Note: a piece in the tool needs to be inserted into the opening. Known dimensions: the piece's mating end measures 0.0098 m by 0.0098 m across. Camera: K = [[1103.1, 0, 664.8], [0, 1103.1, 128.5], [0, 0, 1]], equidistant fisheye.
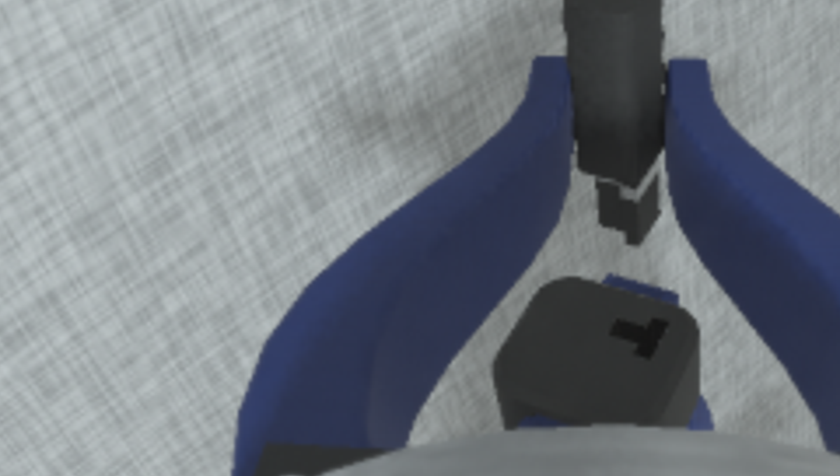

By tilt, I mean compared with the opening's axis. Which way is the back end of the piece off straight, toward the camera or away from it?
Away from the camera, by 3°.
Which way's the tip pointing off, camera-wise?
Toward the camera.
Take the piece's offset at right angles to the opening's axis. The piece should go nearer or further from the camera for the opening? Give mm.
Nearer, 1.5 mm.
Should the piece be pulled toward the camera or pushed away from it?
pulled
